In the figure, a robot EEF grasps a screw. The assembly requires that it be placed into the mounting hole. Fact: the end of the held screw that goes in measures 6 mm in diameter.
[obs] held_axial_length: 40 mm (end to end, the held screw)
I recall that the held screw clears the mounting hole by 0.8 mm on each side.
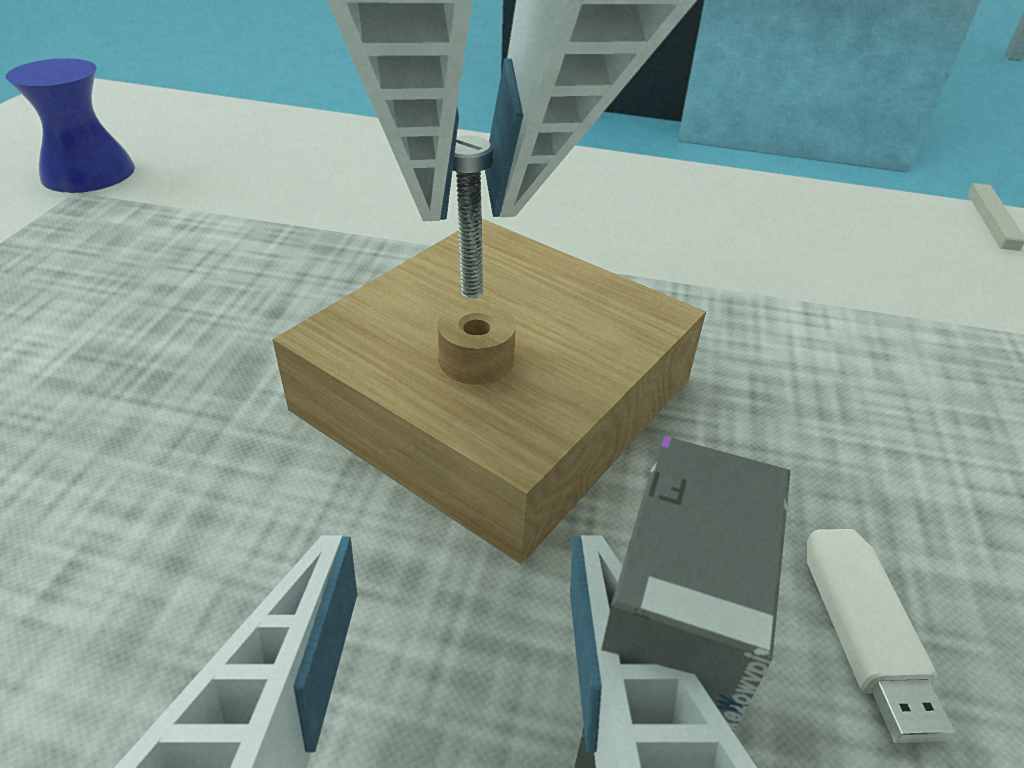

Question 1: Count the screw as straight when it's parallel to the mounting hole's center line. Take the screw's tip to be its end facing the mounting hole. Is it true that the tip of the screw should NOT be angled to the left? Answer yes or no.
no
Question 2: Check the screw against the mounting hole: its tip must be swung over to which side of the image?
Left
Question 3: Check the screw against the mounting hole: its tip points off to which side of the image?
Right
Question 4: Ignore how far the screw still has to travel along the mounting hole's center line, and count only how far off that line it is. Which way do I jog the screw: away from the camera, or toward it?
away
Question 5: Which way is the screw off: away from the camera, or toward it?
toward
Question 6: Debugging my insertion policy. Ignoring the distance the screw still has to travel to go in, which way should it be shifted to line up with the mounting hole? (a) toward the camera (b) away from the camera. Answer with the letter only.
b
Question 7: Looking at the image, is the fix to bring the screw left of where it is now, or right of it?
The fix is to bring it right.
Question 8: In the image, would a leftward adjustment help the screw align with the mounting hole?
No
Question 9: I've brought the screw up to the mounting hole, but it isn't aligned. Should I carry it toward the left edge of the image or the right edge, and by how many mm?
The right edge, 1.2 mm
